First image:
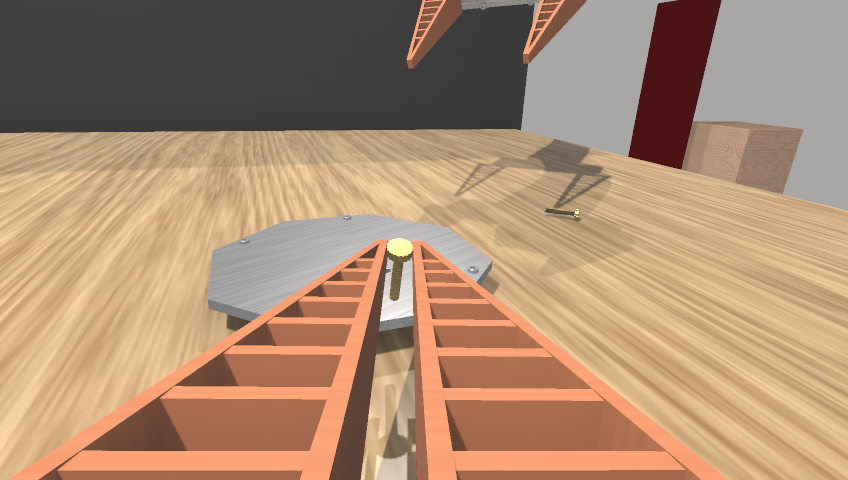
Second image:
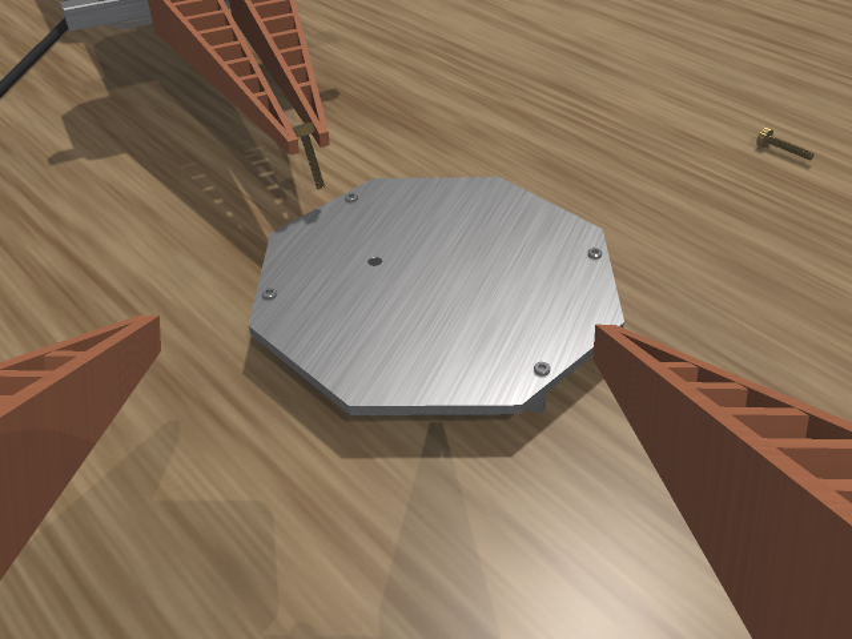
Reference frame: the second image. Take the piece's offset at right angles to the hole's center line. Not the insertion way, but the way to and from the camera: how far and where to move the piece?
31 mm closer to the camera
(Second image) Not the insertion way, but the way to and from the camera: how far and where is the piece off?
31 mm too far from the camera
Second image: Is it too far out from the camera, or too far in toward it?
Too far out from the camera, 31 mm.
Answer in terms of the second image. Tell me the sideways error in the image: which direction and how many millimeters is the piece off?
Left, 14 mm
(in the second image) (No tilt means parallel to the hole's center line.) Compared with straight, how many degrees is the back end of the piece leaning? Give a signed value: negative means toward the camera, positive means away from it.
+19°
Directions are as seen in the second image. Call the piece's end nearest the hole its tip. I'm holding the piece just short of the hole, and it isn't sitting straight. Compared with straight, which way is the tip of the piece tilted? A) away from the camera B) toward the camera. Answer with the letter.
B
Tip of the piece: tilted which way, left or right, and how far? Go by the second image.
10° to the right
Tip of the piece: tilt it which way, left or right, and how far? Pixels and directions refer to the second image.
10° to the left
